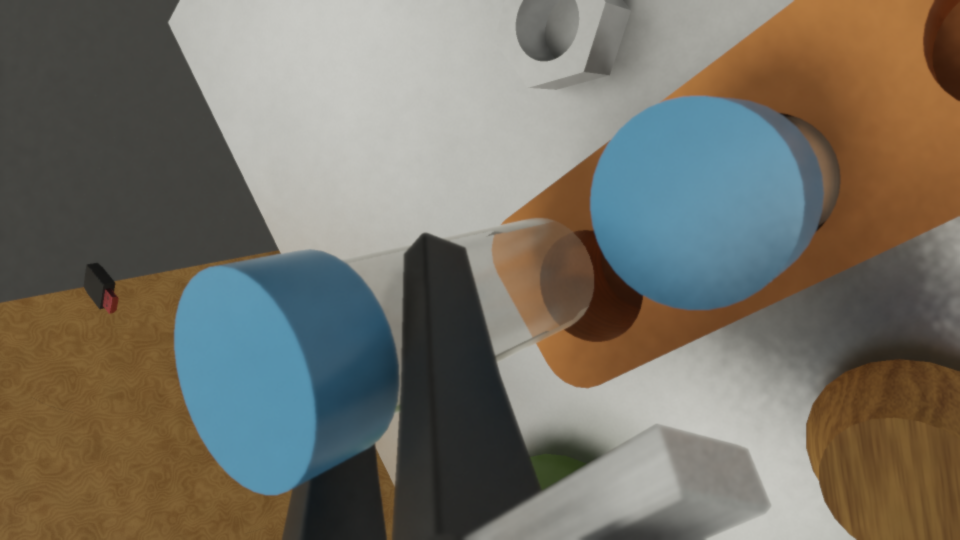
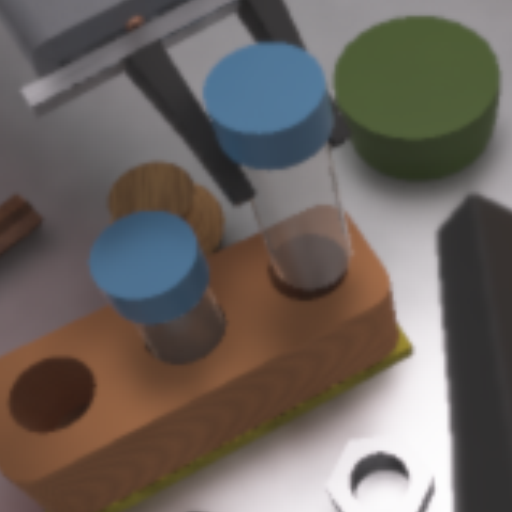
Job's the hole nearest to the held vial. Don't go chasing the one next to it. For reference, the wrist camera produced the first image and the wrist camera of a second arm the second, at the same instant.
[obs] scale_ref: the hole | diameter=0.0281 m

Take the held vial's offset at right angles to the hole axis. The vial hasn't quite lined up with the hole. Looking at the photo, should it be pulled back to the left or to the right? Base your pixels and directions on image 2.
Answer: It should be pulled back to the left.
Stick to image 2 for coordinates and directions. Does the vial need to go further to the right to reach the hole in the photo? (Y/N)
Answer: N
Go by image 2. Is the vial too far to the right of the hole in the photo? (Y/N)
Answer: Y
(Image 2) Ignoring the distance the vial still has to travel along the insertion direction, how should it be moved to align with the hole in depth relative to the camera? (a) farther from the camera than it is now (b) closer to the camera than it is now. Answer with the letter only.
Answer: a
